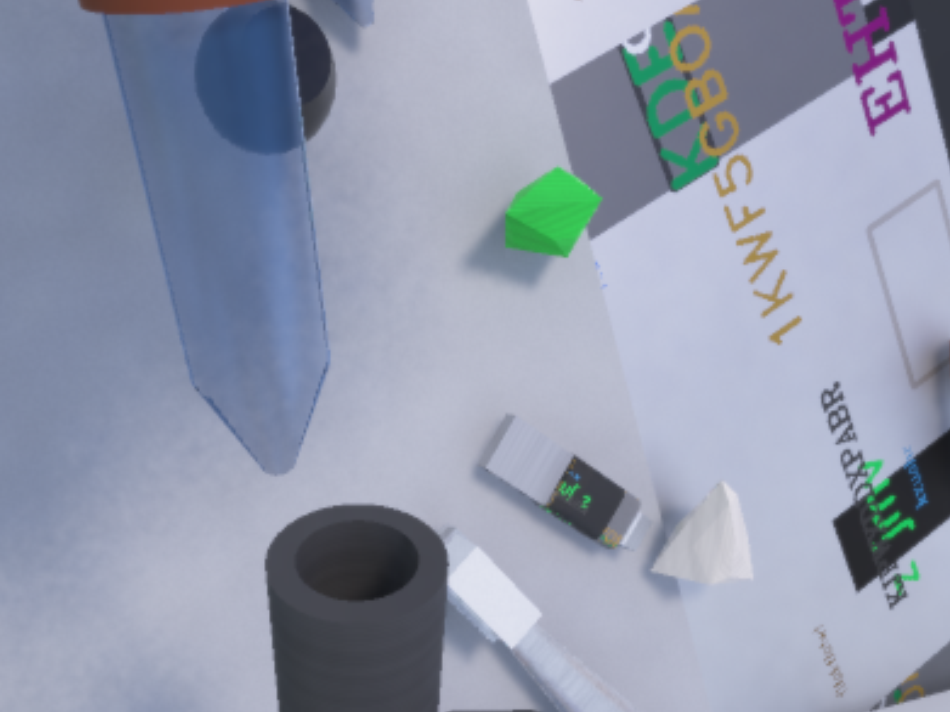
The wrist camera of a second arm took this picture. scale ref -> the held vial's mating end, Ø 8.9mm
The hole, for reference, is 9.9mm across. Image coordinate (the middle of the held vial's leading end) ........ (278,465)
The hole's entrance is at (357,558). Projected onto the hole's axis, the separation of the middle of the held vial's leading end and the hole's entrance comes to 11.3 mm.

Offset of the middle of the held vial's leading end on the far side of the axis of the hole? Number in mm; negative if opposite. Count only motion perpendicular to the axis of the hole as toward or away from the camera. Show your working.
Leading end at (278,465), hole at (357,558)
Gap along the axis ≈ 11.3 mm
Pushed straight in, it lands at (287,588)
Its miss has a component of 26.3 px towards the camera
Scale that way ≈ 8.47 px/mm
Offset = 26.3 / 8.47 = 3.1 mm
So: -3.1
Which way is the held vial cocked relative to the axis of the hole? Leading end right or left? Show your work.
Leading end at (278,465)
20 mm back along its center line: (225,172)
If it were straight, that would be at (255,165)
The difference has a component of 29.4 px left
At about 18.49 px/mm, that's 29.4 / 18.49 = 1.6 mm
Its back end leans asin(1.6 / 20) = 5° that way, so its leading end points right
So: Right
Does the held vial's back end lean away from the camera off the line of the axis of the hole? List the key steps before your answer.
If it were straight, the held vial would be seen about 56° from end-on
It's seen about 54° from end-on
Its back end leans 56 - 54 = 2° towards the camera, so its leading end points away from the camera
So: No
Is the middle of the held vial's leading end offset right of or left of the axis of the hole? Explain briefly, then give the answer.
Leading end at (278,465), hole at (357,558)
Gap along the axis ≈ 11.3 mm
Pushed straight in, it lands at (287,588)
Its miss has a component of 70.5 px left
Scale that way ≈ 12.83 px/mm
Offset = 70.5 / 12.83 = 5.5 mm
So: Left
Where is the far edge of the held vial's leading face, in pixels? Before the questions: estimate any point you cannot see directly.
(278,456)
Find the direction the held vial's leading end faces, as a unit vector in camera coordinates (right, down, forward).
[0.06, 0.78, 0.62]
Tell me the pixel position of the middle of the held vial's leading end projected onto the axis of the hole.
(355,438)
